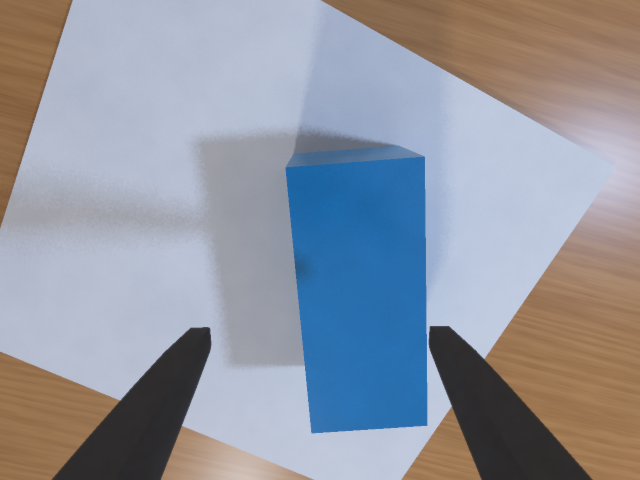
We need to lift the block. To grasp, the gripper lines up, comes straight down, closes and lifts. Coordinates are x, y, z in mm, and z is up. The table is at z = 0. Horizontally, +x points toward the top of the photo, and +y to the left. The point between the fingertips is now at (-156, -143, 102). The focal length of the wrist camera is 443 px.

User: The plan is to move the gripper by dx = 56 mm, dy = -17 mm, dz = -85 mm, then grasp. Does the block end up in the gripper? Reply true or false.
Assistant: false

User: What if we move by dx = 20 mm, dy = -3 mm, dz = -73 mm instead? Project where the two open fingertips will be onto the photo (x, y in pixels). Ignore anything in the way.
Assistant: (251, 217) and (399, 216)

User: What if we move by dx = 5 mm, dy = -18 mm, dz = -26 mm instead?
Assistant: (276, 287) and (461, 286)
